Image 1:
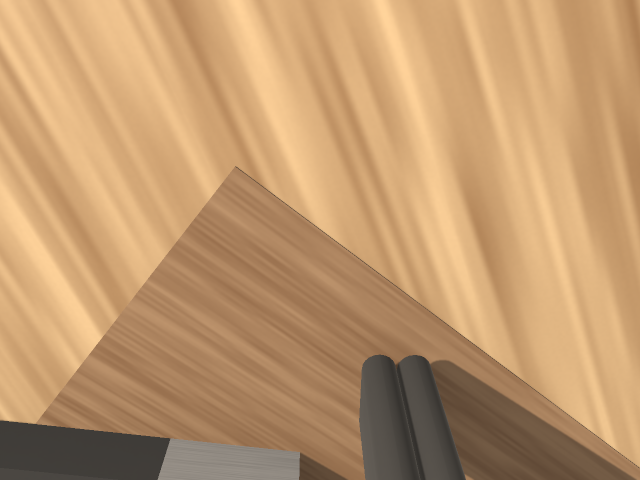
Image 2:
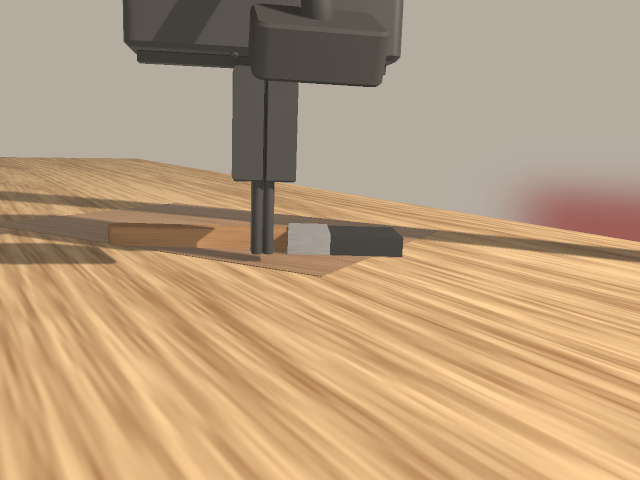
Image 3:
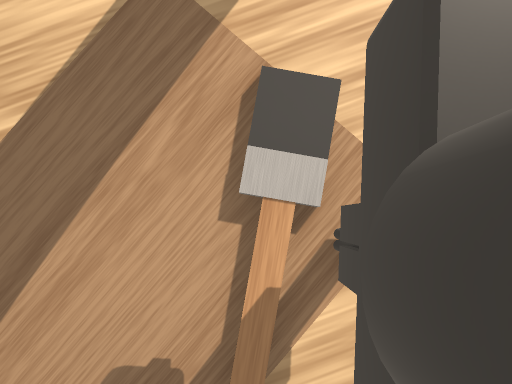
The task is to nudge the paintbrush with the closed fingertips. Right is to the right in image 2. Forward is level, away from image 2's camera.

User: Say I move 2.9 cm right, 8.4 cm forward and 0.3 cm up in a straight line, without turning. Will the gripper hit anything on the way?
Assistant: Yes.
